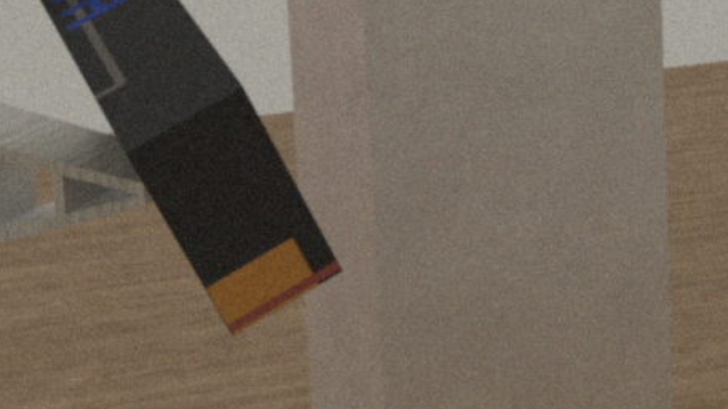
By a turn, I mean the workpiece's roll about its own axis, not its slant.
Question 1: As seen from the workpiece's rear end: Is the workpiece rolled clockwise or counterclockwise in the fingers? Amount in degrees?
clockwise, 25°
